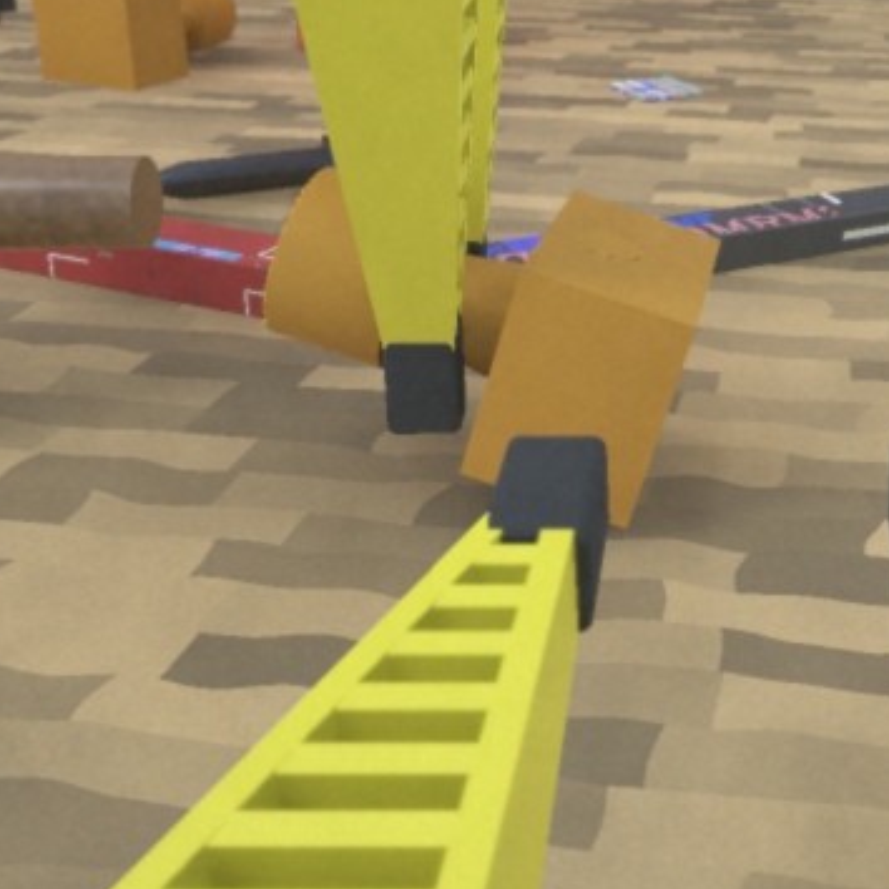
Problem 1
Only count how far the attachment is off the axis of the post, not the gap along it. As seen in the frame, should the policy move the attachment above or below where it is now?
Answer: Above
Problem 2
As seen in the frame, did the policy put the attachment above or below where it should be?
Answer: Below
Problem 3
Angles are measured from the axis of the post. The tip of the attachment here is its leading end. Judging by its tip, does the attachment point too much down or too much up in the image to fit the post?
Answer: up
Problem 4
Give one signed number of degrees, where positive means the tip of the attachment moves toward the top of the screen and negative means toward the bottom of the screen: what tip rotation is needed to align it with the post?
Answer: -18.8
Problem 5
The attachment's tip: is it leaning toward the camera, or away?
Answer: away
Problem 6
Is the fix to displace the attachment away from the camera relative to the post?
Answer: Yes
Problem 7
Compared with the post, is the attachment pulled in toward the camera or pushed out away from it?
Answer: Pulled in
